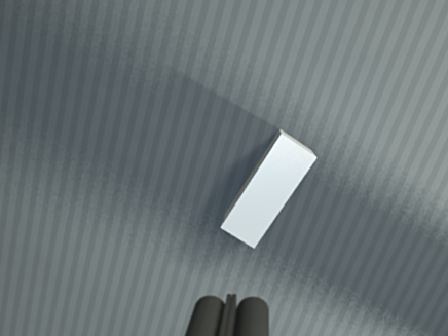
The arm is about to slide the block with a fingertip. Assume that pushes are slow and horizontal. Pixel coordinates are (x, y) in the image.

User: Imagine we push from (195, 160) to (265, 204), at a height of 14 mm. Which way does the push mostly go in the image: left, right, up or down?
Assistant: right

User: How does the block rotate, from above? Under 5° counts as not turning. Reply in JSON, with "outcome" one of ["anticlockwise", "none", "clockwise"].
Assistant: {"outcome": "anticlockwise"}
